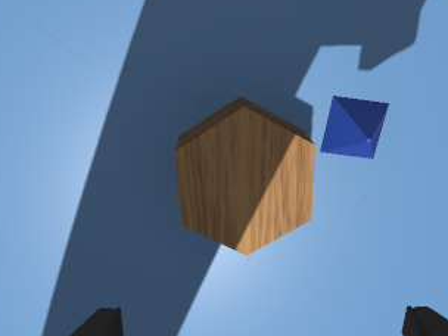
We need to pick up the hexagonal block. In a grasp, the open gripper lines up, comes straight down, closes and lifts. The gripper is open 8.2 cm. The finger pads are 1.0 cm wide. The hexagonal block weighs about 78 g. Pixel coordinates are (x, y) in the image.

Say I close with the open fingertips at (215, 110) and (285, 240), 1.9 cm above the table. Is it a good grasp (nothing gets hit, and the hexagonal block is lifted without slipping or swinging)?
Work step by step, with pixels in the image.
Way in: clear.
The fingers overlap it by 1.4 cm from their tips.
Width at the pads: 6.8 cm
Once gripped, the pads press on it head-on.
Weight: about 78 g
Center of mass: (243, 176), 0.4 cm horizontally from the middle of where it's gripped
The pads can hold that.
Answer: Yes
